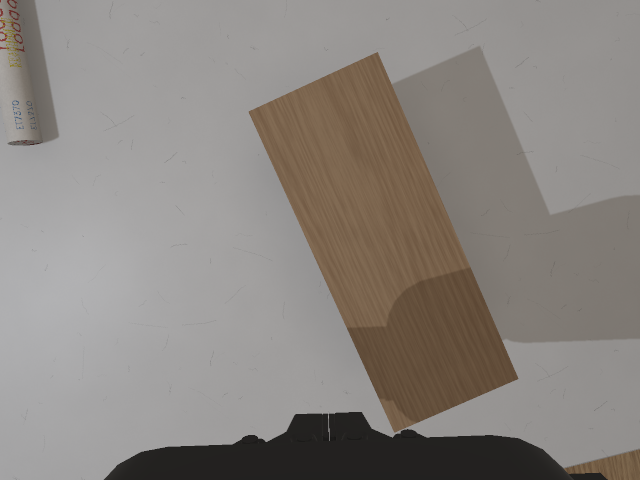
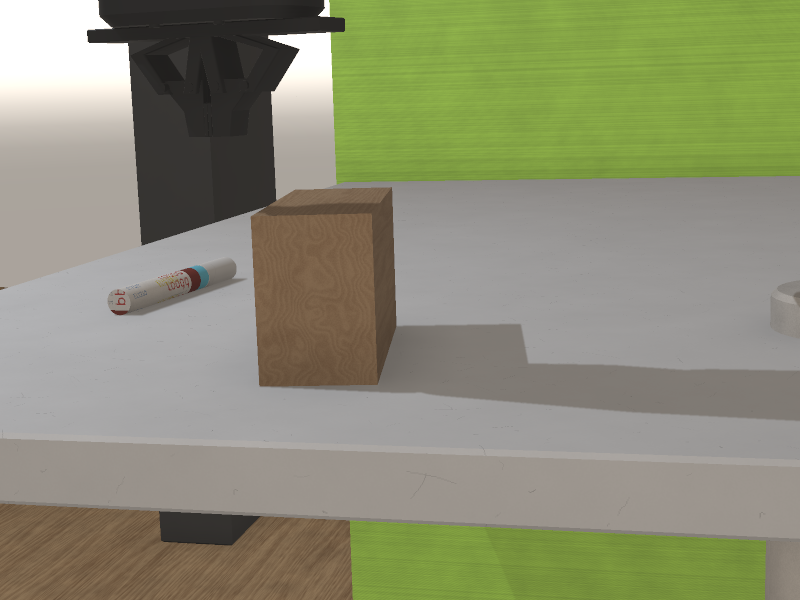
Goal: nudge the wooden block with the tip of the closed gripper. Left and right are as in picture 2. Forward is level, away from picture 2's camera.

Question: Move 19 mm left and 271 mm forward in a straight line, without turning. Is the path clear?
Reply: Yes.
